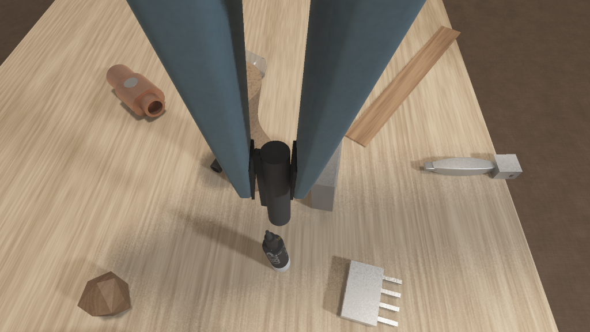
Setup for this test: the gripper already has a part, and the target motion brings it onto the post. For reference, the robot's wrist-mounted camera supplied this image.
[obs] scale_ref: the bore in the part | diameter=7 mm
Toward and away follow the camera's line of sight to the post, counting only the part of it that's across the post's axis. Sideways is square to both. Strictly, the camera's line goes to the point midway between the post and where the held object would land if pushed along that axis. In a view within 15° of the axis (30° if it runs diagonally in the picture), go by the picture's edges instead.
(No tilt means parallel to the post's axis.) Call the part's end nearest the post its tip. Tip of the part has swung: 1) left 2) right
1
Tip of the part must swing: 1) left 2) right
2
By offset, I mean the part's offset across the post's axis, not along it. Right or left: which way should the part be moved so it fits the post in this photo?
left
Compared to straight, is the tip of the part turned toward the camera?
Yes
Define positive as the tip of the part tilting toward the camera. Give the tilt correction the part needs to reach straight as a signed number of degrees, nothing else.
-3
